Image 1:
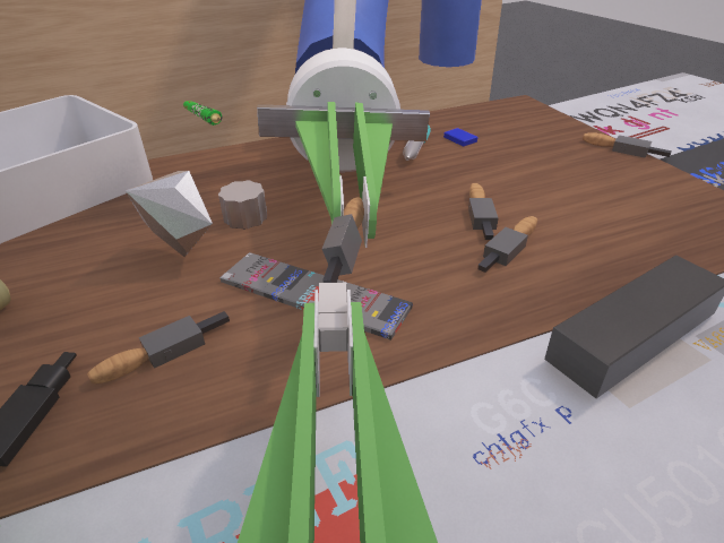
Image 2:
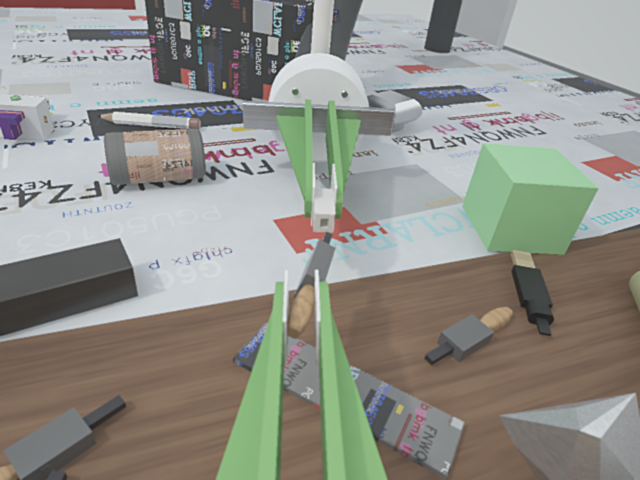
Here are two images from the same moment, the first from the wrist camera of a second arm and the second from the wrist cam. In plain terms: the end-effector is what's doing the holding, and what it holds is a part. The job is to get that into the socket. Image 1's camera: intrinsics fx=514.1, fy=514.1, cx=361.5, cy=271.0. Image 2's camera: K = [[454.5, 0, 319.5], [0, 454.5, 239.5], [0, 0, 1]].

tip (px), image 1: [328, 284]
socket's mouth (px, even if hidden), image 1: [332, 293]
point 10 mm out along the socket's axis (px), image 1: [332, 276]
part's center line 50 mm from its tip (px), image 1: [353, 215]
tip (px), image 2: [327, 236]
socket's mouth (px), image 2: [324, 223]
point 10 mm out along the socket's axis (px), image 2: [324, 235]
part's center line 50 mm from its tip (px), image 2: [301, 309]
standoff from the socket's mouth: 8 mm
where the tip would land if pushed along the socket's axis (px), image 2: [327, 226]
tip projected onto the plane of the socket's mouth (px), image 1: [328, 298]
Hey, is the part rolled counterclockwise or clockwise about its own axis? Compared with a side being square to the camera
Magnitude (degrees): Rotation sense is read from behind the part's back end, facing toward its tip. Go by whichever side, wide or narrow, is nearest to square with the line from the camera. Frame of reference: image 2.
Hard to tell from this view: somewhere between 28 degrees clockwise and 1 degree counterclockwise. A closer look or another angle would help.
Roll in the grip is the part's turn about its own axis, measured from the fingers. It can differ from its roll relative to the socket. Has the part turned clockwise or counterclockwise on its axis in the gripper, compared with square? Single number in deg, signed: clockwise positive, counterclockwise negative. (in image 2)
+22
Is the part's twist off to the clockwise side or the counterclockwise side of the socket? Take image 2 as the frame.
clockwise
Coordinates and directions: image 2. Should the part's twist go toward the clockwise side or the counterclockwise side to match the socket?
counterclockwise
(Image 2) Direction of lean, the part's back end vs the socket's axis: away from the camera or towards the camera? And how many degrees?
towards, 2 degrees
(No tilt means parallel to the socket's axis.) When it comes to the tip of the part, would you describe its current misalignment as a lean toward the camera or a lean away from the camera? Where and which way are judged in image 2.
Away
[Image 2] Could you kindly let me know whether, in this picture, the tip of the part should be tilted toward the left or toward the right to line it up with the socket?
The tip should be tilted toward the left.
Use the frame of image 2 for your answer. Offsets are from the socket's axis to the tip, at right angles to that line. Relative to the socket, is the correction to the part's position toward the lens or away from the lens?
Toward the lens
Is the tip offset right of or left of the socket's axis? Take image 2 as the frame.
right
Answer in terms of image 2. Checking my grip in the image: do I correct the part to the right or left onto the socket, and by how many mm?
Left, 1 mm
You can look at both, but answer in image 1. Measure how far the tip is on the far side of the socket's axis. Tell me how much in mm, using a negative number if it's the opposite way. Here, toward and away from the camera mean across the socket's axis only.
+2
